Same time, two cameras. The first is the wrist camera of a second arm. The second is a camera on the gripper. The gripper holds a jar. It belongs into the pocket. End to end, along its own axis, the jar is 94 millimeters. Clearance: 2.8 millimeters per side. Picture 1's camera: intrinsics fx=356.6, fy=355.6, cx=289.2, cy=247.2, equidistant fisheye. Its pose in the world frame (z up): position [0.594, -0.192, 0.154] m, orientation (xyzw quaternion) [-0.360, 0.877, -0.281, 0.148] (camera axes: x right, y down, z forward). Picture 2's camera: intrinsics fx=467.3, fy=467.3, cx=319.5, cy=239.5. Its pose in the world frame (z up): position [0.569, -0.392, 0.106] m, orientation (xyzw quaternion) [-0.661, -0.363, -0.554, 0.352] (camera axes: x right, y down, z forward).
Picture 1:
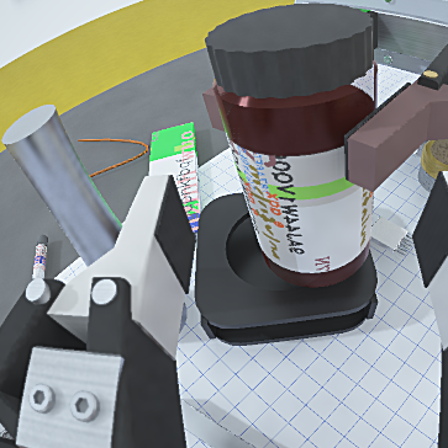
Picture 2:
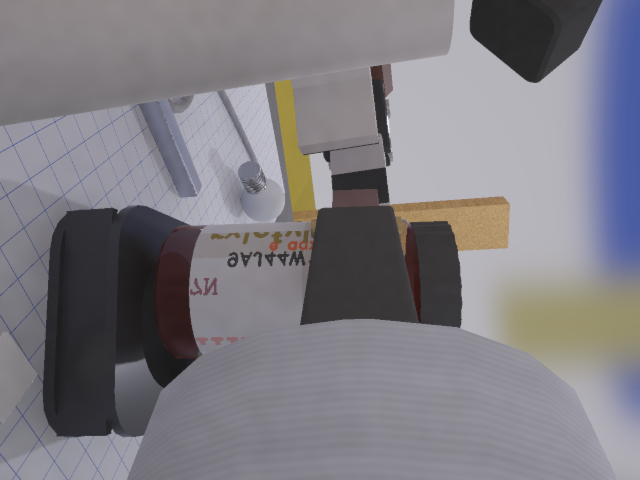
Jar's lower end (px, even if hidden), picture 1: (315, 243)
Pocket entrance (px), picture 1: (280, 242)
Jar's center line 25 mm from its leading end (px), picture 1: (311, 203)
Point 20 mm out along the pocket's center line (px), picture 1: (276, 213)
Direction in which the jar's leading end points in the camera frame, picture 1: [0.13, 0.61, 0.78]
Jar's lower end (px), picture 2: (178, 291)
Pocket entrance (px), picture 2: (175, 319)
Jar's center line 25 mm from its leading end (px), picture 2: (248, 289)
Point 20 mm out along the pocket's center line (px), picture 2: (225, 317)
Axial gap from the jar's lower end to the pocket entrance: 8.3 mm
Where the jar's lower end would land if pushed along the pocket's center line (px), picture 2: (157, 292)
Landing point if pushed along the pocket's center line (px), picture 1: (315, 254)

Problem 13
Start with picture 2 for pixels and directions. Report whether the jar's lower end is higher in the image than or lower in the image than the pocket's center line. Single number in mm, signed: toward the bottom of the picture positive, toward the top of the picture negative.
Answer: -10.2

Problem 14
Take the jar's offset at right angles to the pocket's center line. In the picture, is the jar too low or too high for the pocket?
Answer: It's too high in the picture.

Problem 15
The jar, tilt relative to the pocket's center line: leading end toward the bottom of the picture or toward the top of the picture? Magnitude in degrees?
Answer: 2° up

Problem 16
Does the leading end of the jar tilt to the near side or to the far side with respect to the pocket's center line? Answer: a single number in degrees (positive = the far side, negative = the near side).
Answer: -4

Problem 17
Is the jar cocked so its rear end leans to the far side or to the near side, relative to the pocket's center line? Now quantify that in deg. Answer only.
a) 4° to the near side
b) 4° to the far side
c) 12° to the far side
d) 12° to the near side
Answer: b

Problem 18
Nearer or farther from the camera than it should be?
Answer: nearer

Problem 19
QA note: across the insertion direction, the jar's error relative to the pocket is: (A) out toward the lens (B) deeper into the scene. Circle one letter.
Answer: A

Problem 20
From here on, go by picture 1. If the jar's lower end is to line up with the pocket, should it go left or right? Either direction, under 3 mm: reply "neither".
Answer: Left

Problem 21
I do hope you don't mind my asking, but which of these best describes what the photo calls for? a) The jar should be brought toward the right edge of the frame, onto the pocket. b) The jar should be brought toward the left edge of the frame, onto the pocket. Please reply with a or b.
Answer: b

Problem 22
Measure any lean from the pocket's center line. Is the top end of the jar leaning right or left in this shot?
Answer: Left.

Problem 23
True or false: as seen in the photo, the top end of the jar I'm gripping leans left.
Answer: True

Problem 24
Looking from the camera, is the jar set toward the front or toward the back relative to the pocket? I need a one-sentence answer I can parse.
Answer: It is set toward the front.
